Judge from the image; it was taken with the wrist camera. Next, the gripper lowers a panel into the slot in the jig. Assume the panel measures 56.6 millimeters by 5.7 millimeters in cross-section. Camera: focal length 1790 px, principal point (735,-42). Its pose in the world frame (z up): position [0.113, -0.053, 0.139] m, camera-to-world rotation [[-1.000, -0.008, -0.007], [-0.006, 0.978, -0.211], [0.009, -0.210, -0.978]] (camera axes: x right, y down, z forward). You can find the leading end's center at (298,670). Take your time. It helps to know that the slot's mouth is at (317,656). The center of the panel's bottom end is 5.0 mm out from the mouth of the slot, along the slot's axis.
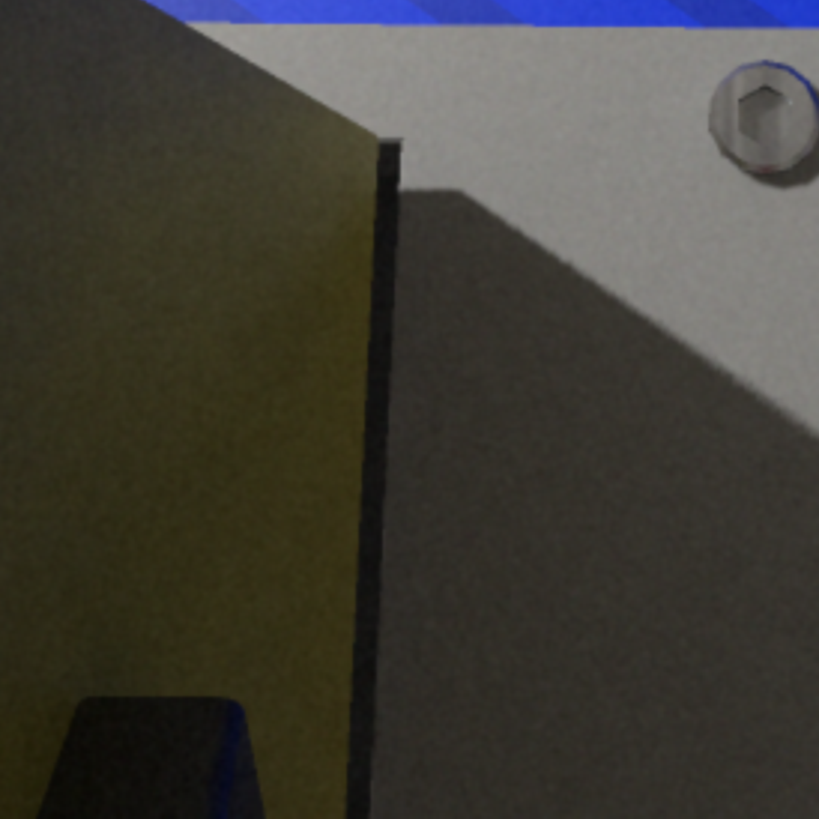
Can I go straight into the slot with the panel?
Yes. It's lined up and straight, so slide it straight in.
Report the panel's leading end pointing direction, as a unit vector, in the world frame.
[0.00, 0.00, -1.00]
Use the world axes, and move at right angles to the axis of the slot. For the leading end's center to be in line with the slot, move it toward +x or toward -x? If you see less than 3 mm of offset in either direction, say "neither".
neither
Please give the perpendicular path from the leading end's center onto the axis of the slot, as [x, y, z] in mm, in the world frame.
[0.1, 0.1, 0.0]
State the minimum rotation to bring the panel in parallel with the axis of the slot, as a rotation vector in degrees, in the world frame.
[0, 0, 0]
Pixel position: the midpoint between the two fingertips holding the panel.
(7,796)
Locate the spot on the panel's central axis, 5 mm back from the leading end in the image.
(275,688)
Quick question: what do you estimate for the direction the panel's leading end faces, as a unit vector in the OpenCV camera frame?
[-0.01, 0.21, 0.98]
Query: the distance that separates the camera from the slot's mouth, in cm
10.9 cm
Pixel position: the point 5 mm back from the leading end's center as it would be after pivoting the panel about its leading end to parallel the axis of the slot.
(275,687)
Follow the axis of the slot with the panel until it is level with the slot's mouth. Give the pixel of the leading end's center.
(319,654)
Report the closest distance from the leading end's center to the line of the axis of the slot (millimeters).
0 mm
